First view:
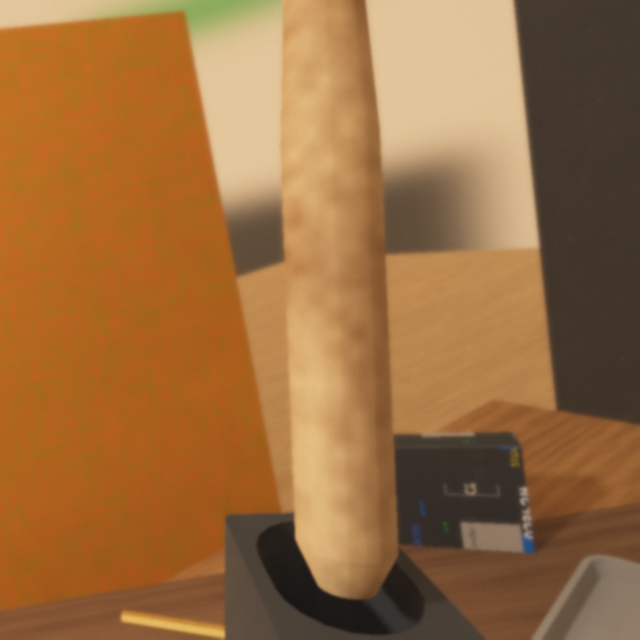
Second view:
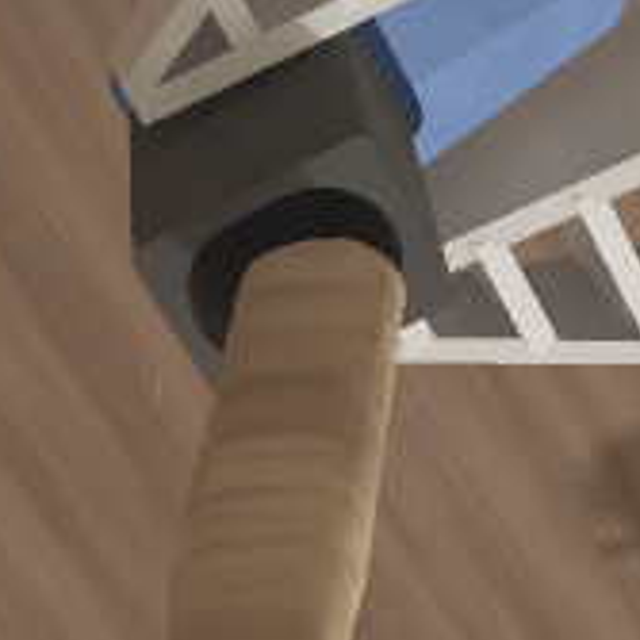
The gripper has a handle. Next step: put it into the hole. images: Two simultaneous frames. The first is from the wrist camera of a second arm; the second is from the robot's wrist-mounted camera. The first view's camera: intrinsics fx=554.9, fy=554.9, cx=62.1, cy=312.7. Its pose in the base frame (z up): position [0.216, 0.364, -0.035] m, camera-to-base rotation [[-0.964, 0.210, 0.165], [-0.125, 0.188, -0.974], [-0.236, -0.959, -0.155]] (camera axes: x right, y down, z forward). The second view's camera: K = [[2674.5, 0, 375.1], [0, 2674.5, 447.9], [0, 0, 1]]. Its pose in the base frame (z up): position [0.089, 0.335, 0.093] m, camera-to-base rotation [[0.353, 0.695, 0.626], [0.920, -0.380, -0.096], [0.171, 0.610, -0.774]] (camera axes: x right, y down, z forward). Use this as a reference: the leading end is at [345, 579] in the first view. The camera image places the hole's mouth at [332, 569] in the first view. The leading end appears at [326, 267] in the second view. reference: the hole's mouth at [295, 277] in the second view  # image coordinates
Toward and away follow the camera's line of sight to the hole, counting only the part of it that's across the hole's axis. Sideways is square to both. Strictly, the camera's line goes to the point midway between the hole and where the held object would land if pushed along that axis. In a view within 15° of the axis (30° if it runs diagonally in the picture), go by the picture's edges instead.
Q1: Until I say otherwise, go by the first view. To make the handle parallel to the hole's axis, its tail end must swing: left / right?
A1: right
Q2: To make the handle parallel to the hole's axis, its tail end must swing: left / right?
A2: right
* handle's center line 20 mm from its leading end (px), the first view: [336, 357]
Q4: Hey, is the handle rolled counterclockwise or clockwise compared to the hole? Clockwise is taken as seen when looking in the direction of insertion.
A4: clockwise
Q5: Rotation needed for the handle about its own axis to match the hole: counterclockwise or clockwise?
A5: counterclockwise
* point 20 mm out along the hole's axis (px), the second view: [313, 398]
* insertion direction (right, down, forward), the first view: [0.05, 0.98, 0.17]
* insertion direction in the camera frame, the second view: [-0.09, -0.47, 0.88]
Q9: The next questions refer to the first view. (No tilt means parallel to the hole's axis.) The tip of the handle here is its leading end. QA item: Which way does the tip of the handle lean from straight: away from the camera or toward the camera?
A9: The tip leans 10° toward the camera.
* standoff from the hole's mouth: 0.8 mm
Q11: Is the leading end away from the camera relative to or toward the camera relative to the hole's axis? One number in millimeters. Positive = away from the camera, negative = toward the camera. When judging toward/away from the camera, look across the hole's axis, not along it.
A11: -2.4
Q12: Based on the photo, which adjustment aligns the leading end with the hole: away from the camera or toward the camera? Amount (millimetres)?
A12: 2.4 mm away
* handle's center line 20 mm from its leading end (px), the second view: [300, 408]
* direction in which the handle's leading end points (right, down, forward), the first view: [0.03, 1.00, -0.01]
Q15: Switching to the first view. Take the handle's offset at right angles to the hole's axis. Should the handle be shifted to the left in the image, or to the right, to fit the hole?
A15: It should be shifted to the left.
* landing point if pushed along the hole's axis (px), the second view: [326, 262]
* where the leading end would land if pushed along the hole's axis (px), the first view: [344, 587]
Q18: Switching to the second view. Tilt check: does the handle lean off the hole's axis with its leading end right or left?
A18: right
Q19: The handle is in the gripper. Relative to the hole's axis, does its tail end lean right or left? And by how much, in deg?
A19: 10° left
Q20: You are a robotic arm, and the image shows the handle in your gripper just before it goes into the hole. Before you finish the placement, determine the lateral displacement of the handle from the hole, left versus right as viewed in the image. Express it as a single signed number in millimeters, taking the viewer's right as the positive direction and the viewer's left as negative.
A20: +2.5 mm
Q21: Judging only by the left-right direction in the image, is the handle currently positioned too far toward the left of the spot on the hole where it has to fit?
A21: No
